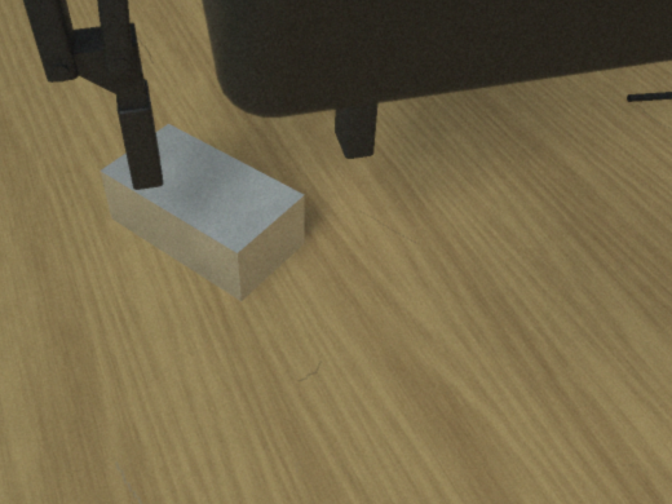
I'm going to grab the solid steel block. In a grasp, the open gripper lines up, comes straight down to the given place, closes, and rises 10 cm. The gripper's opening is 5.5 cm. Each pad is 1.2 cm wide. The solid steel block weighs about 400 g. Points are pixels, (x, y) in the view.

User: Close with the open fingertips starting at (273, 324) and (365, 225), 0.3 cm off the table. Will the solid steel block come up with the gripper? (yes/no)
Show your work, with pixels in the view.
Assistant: Way in: clear.
Between the pads: nothing. They close 0.8 cm to the side of it.
Answer: no
